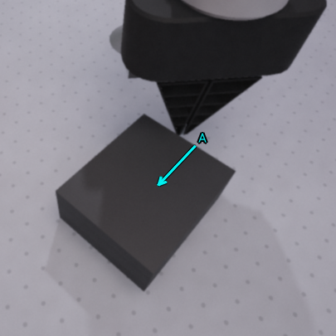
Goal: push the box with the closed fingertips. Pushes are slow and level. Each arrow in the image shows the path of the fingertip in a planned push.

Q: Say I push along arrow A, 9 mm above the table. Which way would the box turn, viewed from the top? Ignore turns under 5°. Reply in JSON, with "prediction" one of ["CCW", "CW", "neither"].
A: {"prediction": "neither"}
